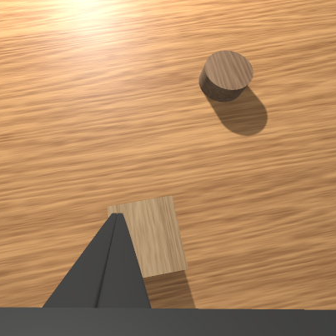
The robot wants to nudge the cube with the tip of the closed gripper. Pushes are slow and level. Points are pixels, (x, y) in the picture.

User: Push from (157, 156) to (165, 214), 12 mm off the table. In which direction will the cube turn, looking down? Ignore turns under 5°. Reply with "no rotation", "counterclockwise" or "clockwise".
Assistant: clockwise

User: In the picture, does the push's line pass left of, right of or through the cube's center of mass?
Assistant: Right of it

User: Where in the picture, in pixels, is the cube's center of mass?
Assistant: (144, 235)
